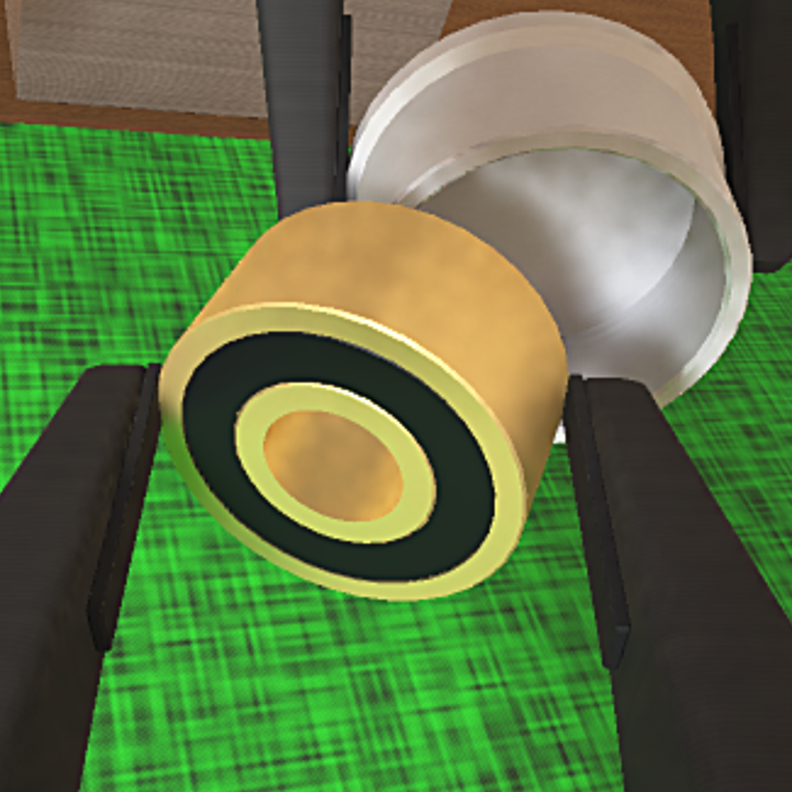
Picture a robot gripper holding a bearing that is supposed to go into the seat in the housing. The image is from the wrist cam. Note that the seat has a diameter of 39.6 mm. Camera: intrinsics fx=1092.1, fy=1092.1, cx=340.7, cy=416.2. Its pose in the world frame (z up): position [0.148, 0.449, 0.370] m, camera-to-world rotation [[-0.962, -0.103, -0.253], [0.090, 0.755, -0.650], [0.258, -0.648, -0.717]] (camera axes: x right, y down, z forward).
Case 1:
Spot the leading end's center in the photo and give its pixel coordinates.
(392, 358)
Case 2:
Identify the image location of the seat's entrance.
(547, 306)
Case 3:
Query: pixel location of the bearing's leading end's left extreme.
(235, 339)
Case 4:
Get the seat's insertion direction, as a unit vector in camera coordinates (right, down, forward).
[0.03, -0.68, 0.73]
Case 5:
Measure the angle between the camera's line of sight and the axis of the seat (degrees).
38°
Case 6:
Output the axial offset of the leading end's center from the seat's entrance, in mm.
9.3 mm
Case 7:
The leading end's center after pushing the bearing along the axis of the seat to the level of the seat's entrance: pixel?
(392, 306)
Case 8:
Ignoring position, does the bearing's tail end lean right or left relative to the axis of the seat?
left
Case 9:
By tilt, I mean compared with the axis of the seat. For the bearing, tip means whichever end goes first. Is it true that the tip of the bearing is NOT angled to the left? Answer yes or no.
yes
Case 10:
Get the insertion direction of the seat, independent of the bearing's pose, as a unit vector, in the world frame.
[-0.15, -0.99, -0.07]
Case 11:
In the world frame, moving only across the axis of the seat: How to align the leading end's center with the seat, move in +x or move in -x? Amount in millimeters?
-x, 16.9 mm
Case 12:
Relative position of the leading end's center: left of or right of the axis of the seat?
left
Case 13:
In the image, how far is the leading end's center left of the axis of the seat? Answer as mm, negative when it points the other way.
17.7
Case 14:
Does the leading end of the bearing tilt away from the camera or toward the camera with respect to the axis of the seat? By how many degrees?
away, 3°
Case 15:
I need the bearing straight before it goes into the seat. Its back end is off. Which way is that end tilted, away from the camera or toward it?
Toward the camera.
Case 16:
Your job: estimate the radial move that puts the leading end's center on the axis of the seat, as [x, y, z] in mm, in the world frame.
[-16.9, 2.2, 5.0]
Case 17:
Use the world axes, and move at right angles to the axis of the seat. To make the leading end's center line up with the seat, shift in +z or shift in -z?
+z
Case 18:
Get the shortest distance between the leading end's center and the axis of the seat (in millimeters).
17.8 mm
